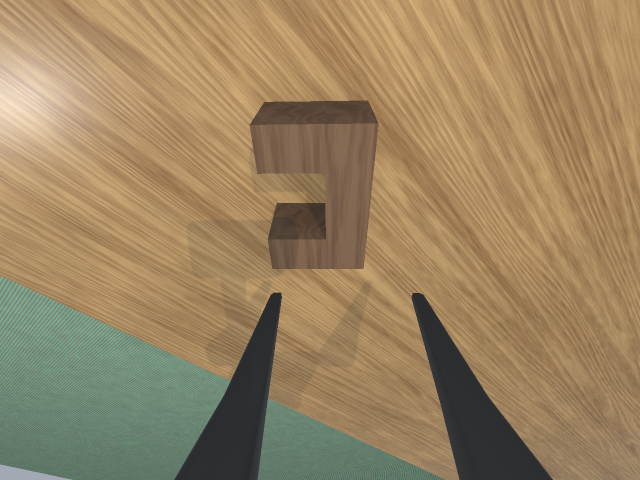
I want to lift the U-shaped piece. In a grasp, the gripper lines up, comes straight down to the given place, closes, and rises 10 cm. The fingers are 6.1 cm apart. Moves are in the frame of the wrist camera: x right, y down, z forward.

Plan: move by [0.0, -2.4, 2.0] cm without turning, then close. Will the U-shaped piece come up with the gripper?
No

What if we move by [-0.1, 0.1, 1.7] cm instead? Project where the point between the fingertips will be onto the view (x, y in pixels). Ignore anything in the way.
[341, 291]
